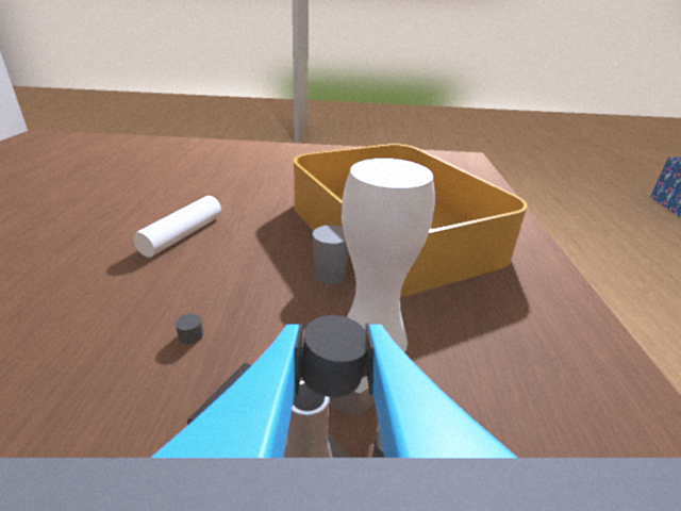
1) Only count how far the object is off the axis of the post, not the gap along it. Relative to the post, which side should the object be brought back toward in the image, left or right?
Left
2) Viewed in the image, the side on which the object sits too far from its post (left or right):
Right
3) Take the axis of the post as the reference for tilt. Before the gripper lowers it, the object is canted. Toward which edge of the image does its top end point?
Right
